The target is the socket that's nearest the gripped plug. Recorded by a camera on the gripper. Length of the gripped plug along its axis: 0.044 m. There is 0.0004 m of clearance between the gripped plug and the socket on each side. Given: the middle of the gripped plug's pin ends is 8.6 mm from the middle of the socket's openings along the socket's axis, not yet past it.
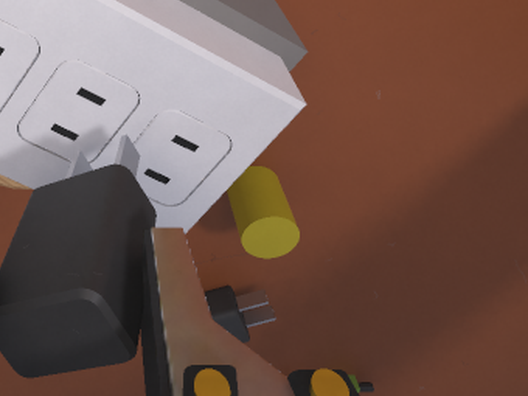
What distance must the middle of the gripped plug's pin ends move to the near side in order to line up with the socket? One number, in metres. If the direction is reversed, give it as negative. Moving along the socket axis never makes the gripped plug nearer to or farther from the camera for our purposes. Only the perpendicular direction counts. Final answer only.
0.0038
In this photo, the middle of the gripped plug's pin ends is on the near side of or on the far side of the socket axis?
Far side
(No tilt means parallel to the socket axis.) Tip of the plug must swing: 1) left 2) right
1
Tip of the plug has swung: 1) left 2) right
2
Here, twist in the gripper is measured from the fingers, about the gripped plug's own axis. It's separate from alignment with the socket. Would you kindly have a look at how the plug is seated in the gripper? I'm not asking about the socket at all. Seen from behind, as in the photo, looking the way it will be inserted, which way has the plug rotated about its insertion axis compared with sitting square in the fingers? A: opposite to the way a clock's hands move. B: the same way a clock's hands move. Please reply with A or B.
A
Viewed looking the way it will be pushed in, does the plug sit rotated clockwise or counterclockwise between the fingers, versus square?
counterclockwise
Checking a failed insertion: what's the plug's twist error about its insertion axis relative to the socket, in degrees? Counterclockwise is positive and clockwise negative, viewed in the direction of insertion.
-27.7°
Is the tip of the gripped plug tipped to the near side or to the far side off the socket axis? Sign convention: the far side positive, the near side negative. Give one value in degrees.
2.5
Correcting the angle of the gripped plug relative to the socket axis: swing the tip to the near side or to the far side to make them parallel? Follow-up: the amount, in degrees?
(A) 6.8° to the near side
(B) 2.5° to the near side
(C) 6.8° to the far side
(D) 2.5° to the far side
B
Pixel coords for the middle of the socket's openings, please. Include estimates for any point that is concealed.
(77, 114)
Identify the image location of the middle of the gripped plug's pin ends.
(107, 152)
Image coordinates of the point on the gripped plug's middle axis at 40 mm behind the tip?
(60, 315)
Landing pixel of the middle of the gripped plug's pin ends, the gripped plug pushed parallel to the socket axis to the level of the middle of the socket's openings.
(106, 126)
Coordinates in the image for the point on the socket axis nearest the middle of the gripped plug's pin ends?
(77, 140)
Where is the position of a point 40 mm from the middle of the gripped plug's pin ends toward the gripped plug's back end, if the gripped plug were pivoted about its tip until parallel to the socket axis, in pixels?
(114, 328)
